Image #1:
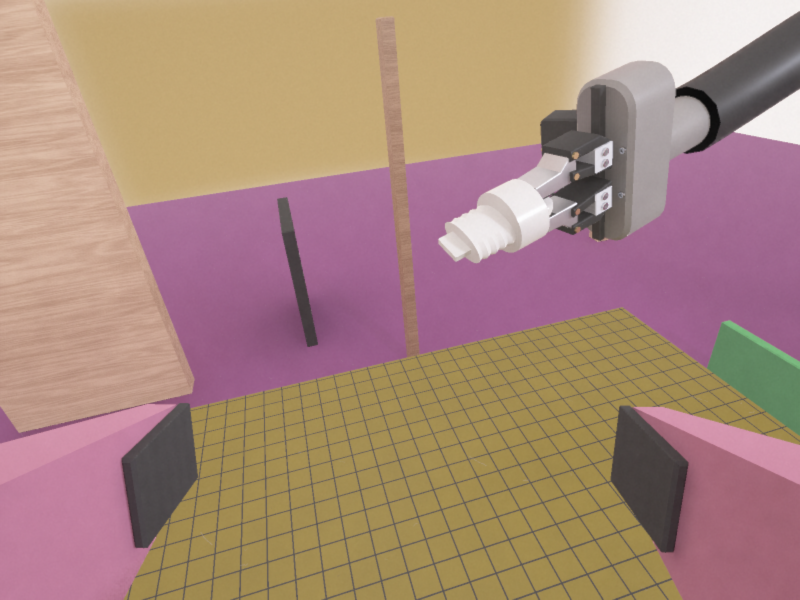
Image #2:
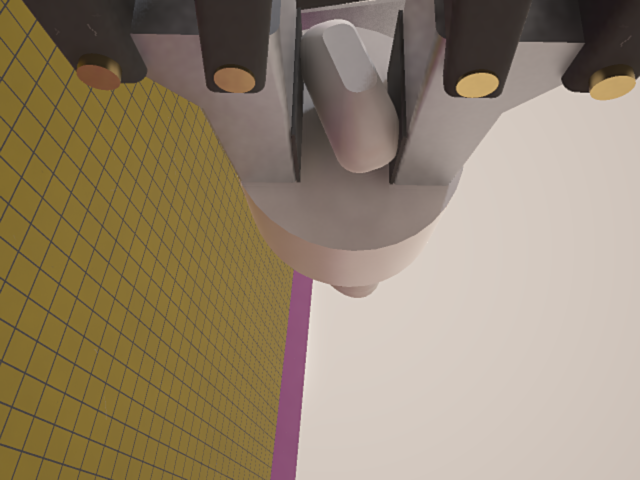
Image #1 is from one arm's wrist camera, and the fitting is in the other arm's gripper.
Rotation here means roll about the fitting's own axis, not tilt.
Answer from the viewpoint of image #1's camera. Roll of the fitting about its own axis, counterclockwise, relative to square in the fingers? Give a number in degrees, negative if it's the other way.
-22
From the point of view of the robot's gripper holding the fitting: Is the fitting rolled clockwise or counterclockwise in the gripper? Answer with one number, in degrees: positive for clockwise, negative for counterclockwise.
-22
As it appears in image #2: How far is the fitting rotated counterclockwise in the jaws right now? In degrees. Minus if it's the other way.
22
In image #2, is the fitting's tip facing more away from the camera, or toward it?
away
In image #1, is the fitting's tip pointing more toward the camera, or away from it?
toward
